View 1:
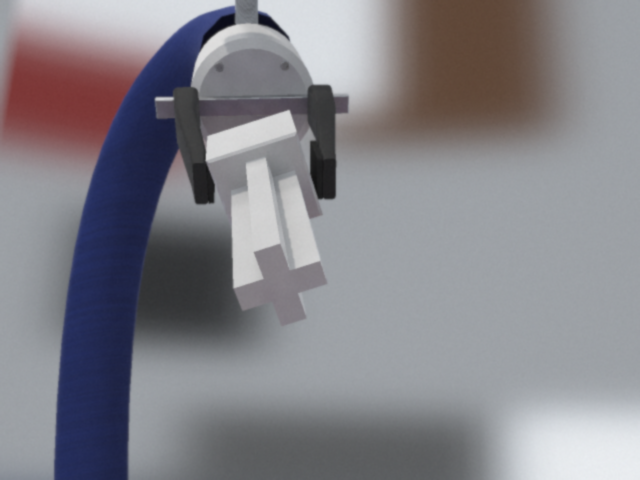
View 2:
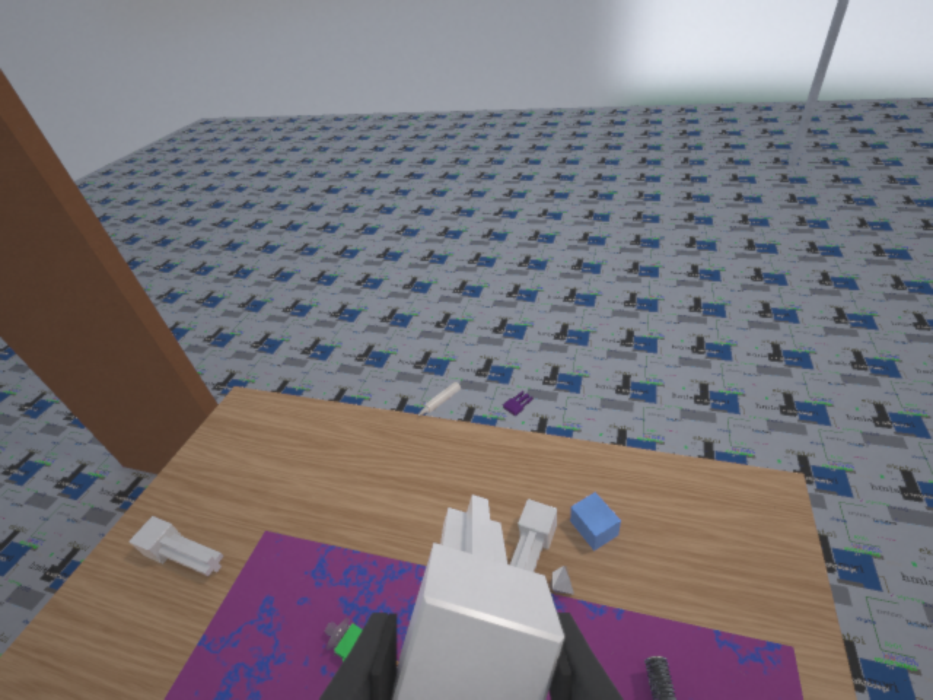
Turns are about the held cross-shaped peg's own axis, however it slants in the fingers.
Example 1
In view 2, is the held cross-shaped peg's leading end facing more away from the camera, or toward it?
away
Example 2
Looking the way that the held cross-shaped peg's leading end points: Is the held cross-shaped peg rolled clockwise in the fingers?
yes
